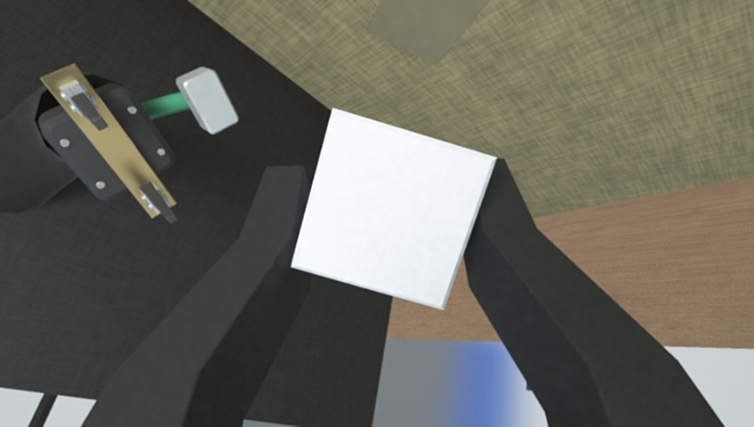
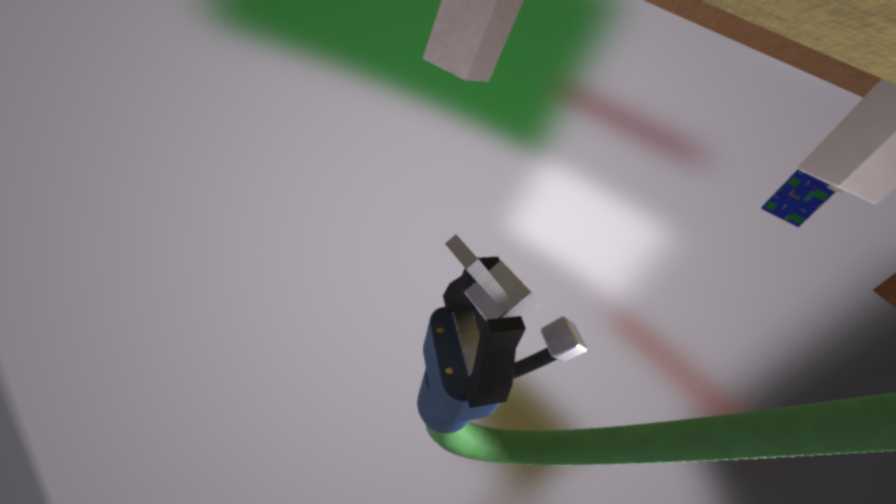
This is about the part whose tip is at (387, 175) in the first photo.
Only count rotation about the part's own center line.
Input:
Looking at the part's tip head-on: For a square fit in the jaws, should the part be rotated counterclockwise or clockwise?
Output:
clockwise
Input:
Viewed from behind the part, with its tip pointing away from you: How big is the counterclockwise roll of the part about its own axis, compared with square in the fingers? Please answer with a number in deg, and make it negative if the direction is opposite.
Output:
-18
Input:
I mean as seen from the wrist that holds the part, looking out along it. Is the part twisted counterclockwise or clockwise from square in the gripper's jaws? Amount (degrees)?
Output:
clockwise, 18°
